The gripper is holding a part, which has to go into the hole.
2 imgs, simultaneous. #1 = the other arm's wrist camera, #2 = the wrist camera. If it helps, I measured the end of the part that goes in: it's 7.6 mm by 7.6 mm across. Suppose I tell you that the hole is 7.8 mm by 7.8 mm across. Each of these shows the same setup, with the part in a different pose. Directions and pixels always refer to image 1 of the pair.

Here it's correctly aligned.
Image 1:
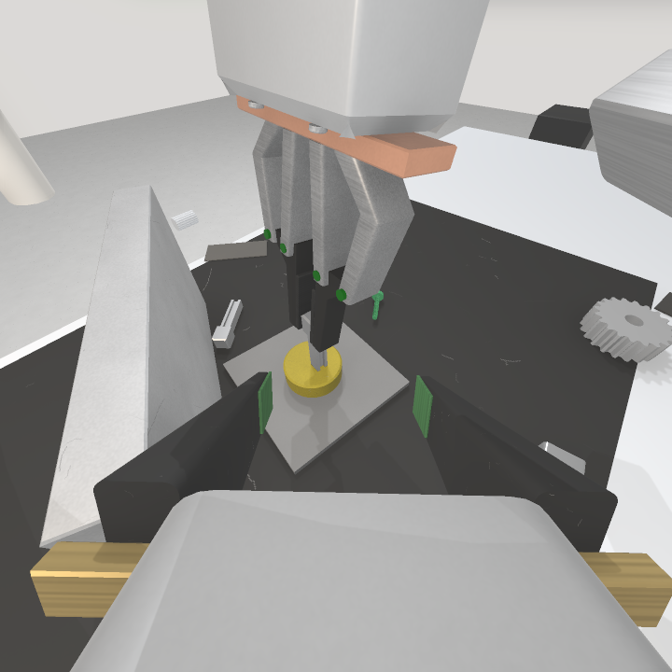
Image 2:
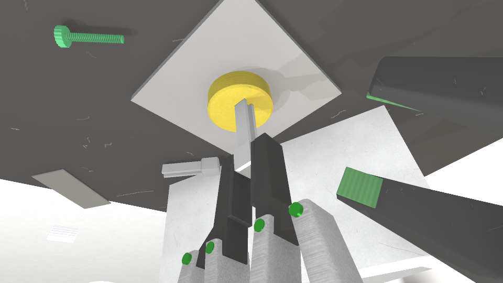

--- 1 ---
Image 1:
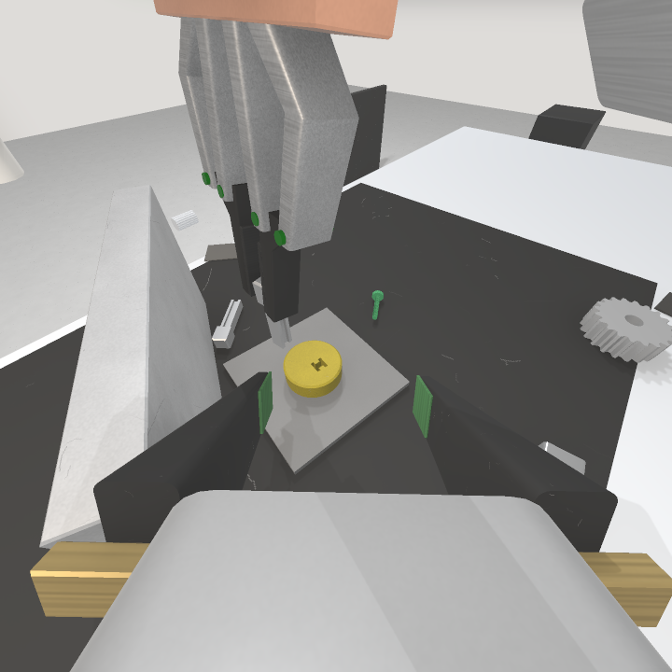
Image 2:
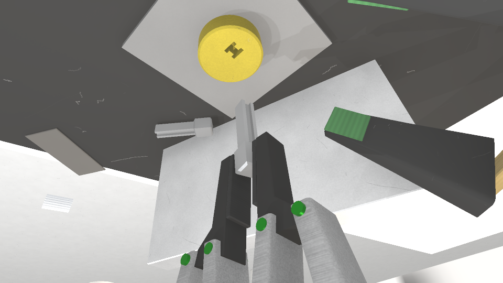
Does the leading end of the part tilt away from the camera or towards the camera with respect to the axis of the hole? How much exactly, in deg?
0°

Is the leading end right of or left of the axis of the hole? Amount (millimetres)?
left, 19.4 mm

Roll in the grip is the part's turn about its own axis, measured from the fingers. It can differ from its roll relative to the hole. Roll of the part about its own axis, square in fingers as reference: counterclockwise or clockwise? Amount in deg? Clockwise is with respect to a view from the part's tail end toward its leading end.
counterclockwise, 15°
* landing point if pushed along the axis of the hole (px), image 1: (288, 367)
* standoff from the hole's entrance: 25.4 mm

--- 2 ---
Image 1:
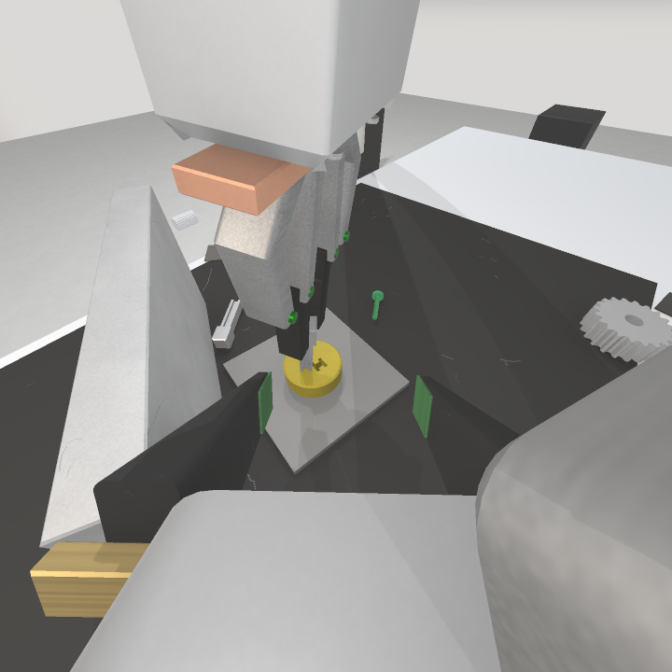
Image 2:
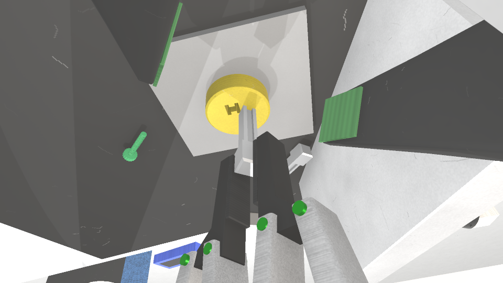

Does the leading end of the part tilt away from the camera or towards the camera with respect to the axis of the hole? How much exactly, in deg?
away, 6°

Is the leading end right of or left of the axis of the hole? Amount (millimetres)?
left, 8.3 mm

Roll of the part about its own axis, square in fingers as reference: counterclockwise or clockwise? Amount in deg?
counterclockwise, 24°

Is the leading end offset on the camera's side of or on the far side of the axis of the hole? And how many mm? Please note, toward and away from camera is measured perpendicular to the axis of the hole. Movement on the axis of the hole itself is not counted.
camera's side, 0.5 mm
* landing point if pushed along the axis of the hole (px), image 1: (306, 366)
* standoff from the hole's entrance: 0.8 mm

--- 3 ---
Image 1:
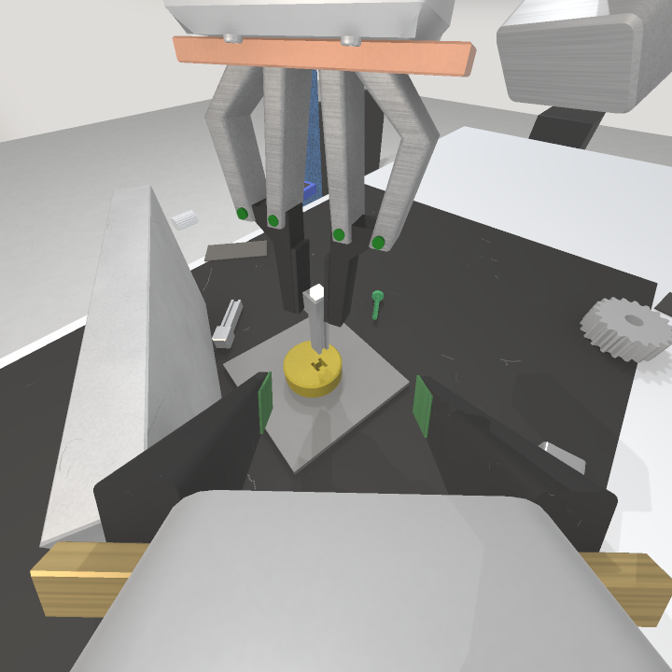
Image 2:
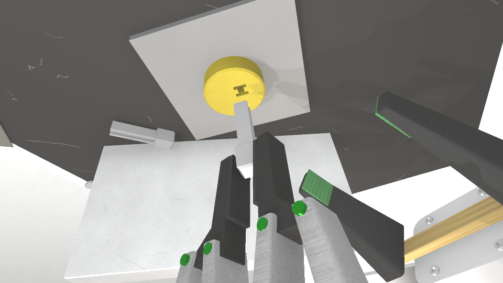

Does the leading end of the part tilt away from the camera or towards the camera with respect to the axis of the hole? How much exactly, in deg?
away, 1°

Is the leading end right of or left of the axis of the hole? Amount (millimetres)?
right, 1.5 mm

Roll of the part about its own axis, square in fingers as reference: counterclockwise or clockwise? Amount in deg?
clockwise, 26°

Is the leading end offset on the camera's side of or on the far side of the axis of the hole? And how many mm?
far side, 1.1 mm
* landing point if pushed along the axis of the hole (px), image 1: (321, 363)
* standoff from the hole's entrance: 15.8 mm

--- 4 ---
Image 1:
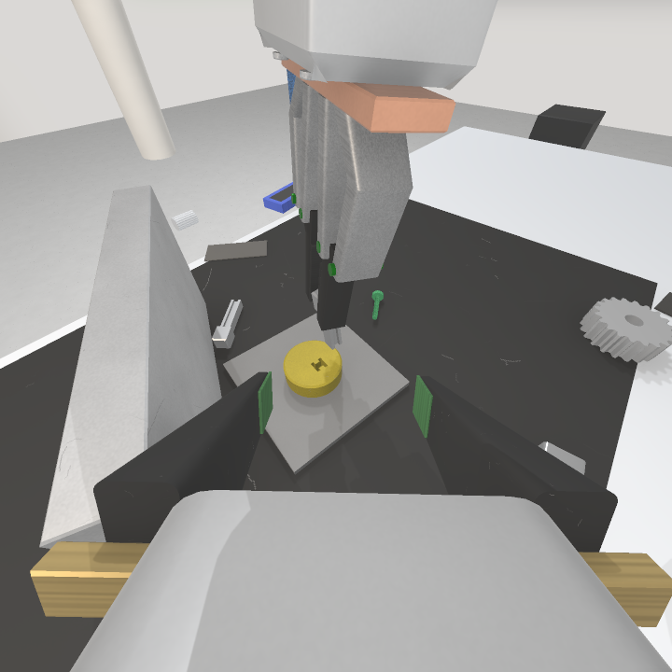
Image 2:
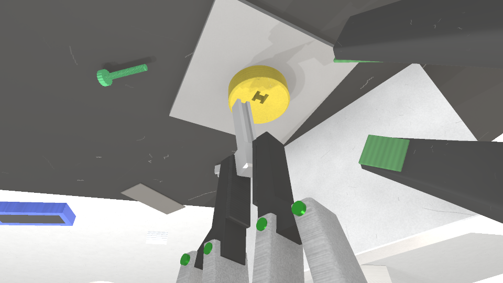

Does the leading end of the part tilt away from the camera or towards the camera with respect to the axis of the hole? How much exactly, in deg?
away, 3°

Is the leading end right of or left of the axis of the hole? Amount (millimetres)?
right, 9.8 mm

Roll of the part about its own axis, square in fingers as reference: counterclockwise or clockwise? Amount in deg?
counterclockwise, 19°

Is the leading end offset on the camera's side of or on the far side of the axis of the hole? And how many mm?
far side, 8.2 mm
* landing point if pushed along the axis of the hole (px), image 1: (333, 353)
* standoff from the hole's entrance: 11.0 mm
